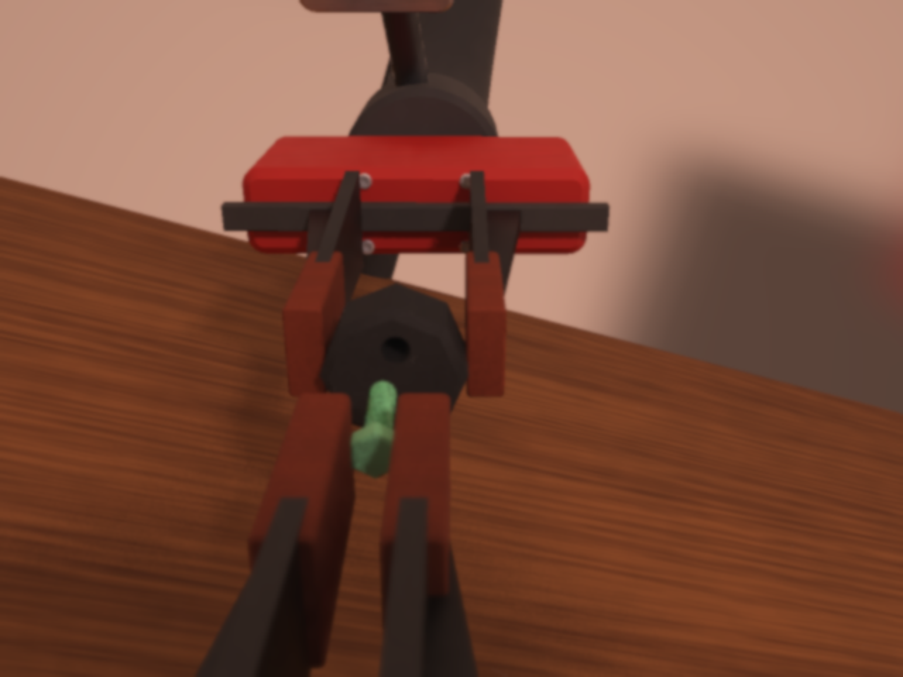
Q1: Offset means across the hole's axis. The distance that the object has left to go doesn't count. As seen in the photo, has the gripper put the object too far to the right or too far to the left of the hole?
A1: It has put it too far to the left.
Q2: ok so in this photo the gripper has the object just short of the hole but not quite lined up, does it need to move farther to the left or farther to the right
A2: farther to the right
